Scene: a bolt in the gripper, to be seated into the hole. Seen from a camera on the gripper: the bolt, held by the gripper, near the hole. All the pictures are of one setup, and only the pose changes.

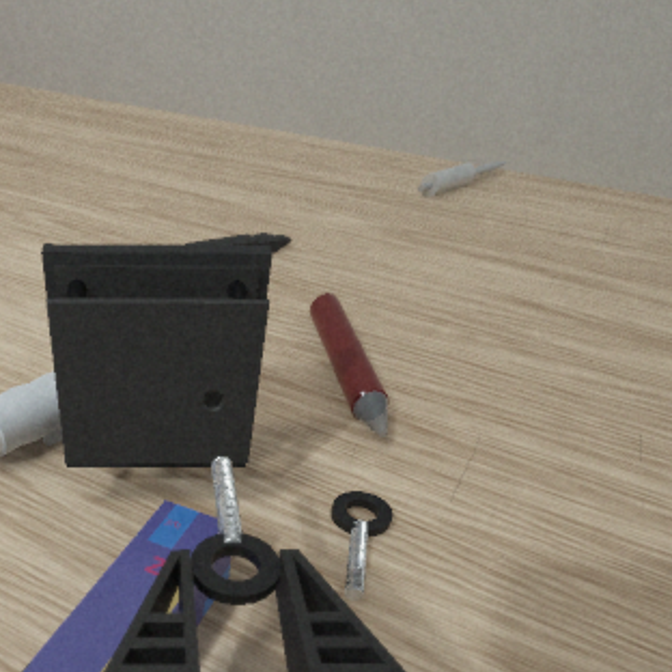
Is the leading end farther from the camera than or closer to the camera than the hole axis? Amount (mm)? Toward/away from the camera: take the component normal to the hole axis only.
0.0 mm
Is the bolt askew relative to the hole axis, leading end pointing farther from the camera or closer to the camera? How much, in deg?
0°

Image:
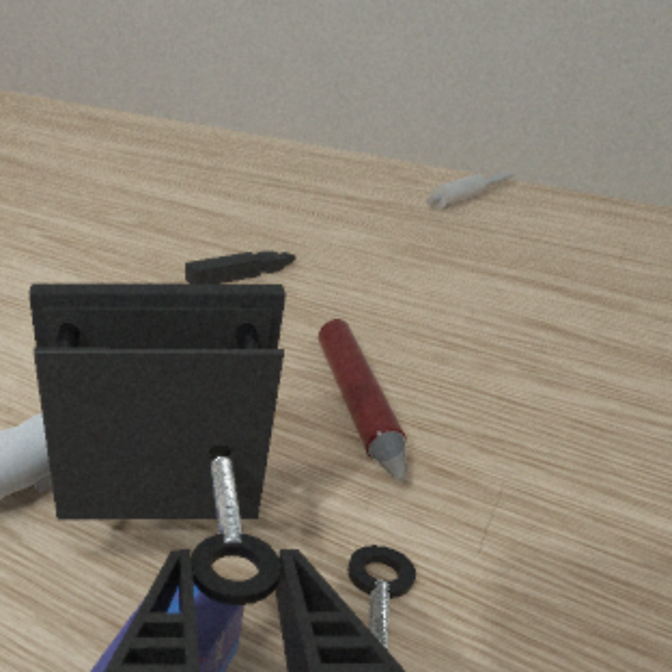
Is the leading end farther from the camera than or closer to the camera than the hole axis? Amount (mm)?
0.0 mm
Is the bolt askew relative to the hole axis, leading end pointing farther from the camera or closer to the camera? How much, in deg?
0°

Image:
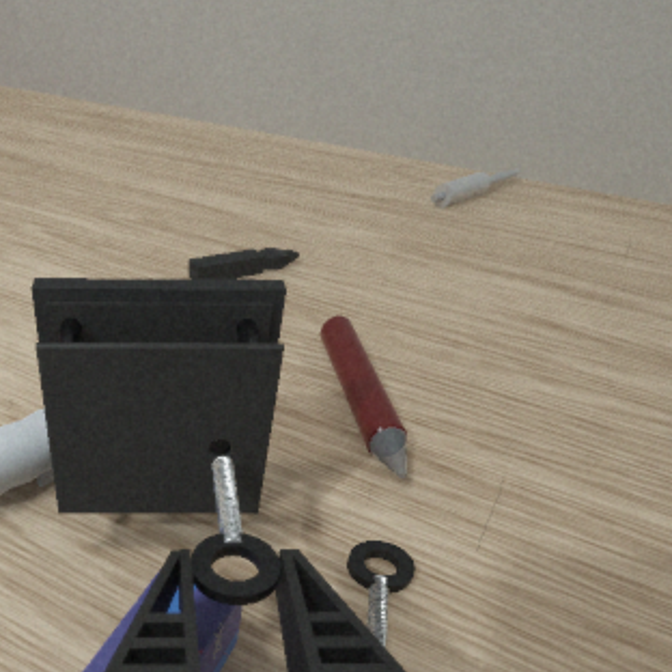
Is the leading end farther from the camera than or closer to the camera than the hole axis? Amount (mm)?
0.0 mm
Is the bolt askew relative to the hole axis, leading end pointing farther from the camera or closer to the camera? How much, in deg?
0°
